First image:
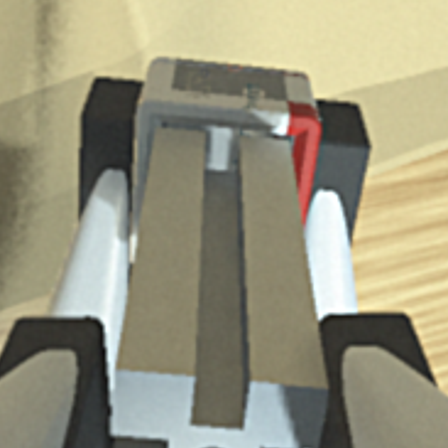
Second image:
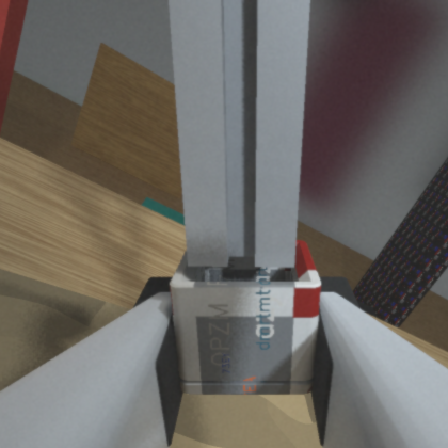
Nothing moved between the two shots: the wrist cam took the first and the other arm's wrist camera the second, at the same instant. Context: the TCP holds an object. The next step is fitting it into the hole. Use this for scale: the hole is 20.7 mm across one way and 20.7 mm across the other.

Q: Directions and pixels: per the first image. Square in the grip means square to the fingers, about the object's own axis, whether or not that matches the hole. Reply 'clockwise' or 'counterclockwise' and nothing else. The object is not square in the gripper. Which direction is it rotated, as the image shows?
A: clockwise

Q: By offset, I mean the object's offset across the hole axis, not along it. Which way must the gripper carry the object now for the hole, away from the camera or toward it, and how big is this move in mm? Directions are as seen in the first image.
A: Away from the camera, 0.8 mm.

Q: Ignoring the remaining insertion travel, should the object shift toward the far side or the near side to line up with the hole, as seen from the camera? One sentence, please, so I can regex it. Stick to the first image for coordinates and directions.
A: It should shift toward the far side.

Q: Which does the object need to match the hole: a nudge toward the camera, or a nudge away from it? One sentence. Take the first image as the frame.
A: It needs a nudge away from the camera.

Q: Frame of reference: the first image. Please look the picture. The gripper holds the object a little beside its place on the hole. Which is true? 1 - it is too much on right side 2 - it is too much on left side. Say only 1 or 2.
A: 2

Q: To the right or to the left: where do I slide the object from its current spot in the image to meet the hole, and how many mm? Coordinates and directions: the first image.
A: To the right, 0.8 mm
